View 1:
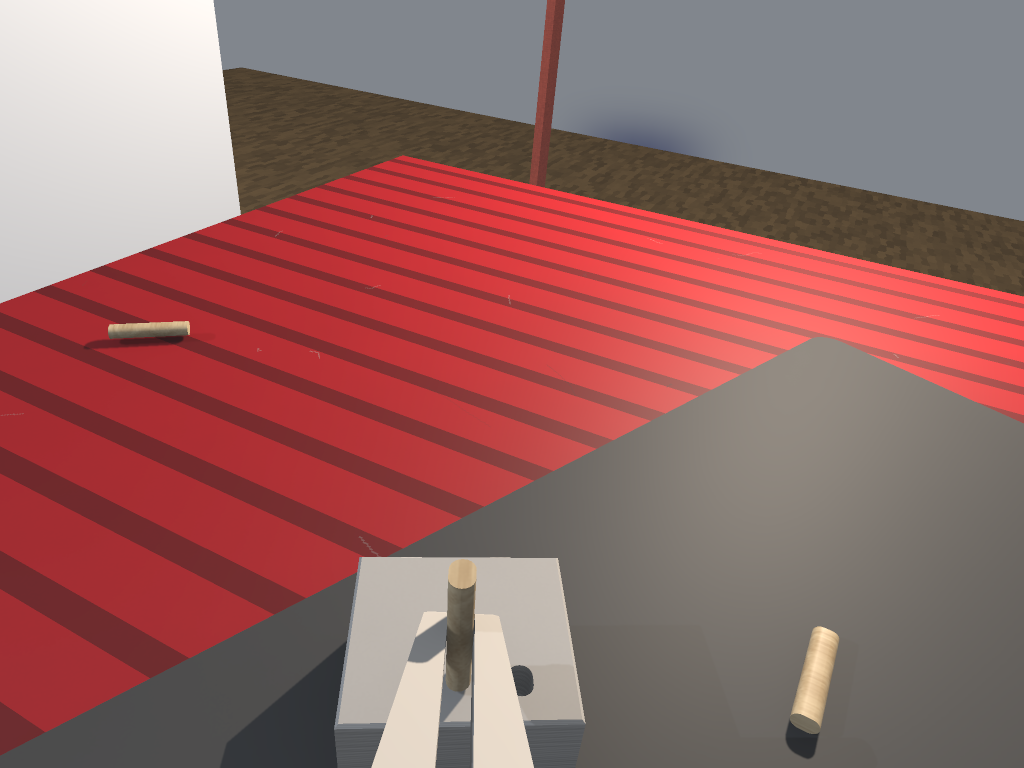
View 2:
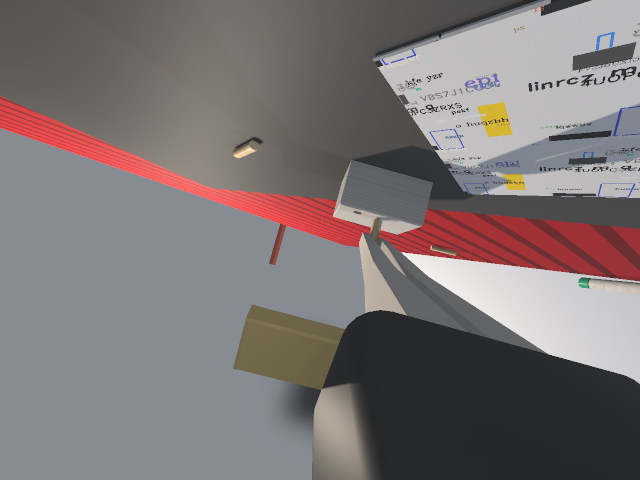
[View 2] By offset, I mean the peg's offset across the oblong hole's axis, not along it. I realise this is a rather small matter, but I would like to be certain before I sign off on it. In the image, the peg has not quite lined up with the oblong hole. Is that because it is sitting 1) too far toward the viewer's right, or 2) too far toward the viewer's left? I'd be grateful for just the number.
1
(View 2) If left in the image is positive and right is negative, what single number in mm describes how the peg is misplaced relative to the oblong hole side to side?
-13.2 mm
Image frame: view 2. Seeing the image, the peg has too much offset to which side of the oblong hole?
The right
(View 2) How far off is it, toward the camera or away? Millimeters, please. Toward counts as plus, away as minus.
-2.6 mm
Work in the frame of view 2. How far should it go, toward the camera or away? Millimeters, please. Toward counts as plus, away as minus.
+2.6 mm
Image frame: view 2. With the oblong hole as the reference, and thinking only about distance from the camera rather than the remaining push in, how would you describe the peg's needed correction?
Closer to the camera
